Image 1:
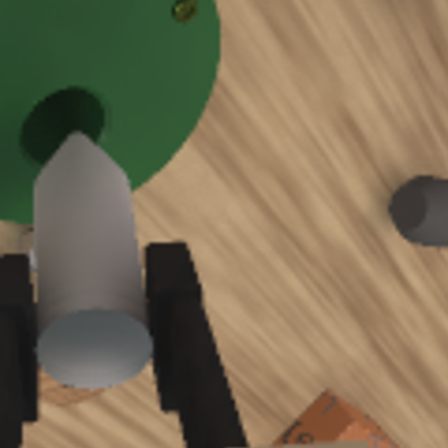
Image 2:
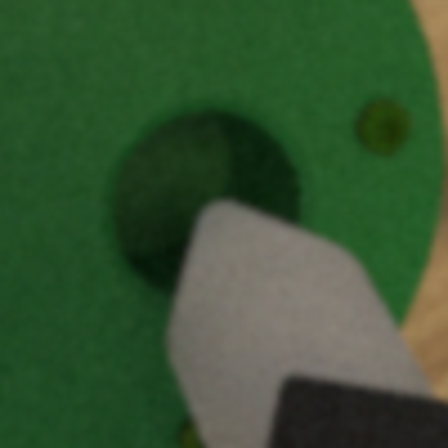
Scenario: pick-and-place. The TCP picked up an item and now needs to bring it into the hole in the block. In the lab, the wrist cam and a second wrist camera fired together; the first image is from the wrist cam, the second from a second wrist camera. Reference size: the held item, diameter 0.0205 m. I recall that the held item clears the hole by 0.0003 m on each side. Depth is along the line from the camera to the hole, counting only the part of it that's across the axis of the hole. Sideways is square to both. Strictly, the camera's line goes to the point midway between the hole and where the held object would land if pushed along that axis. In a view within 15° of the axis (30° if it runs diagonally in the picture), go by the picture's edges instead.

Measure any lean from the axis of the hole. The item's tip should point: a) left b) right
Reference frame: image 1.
a

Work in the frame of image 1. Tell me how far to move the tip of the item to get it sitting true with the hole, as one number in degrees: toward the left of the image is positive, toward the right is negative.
19°

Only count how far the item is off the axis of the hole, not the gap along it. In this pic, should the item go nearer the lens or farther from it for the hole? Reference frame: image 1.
Farther

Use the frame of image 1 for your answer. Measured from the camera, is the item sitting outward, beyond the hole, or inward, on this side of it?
Inward
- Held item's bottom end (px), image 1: (77,141)
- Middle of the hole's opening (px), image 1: (66,130)
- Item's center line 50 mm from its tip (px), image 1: (90,296)
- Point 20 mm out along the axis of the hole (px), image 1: (102,175)
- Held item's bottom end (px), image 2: (222,222)
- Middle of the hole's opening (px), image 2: (212,211)
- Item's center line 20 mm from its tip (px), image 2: (277,335)
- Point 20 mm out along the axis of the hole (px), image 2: (271,249)
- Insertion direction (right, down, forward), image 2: [-0.38, -0.28, 0.88]
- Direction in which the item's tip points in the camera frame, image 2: [-0.34, -0.61, 0.72]
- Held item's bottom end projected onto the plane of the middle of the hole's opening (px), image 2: (204,211)
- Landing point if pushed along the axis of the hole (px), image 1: (66,127)
